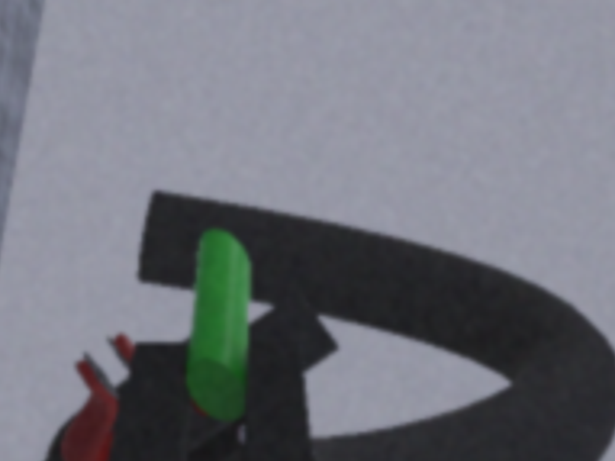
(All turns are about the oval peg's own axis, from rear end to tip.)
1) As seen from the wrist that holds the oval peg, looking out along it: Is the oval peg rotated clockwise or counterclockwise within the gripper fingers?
Counterclockwise

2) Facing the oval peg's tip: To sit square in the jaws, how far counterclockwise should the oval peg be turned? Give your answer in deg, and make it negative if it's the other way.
30
